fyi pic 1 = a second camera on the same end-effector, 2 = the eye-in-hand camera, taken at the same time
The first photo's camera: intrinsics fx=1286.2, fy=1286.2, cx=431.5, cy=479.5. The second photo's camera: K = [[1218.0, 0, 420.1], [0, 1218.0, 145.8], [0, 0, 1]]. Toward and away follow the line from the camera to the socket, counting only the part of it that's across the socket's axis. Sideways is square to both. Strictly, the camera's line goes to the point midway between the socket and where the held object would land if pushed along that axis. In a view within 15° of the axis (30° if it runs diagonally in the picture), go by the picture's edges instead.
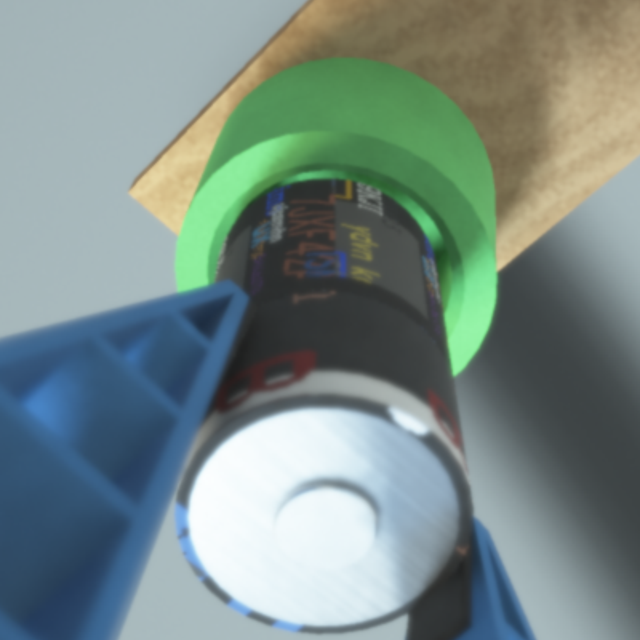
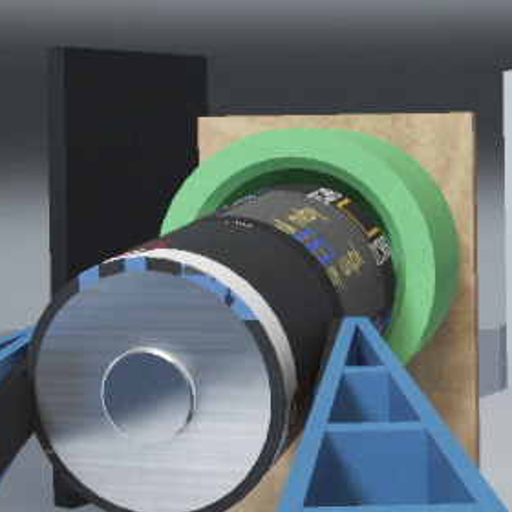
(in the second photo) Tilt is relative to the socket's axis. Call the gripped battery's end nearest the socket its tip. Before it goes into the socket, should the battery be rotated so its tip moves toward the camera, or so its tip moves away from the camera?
It should be rotated so its tip moves away from the camera.

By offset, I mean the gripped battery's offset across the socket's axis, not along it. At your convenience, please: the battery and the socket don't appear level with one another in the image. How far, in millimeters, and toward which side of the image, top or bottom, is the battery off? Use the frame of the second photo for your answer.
Toward the bottom, 1.8 mm

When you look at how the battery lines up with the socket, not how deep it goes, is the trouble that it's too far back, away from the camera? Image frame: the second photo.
No

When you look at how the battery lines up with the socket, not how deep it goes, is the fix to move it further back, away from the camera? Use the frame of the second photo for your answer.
Yes

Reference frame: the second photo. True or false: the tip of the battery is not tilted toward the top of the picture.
False

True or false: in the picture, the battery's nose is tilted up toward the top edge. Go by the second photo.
True
